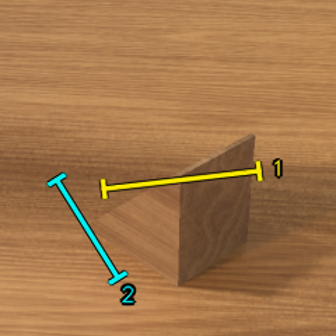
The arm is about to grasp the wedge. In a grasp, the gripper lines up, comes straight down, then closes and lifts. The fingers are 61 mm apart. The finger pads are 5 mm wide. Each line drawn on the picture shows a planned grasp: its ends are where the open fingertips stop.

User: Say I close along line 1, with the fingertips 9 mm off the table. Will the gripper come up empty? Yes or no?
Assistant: Yes
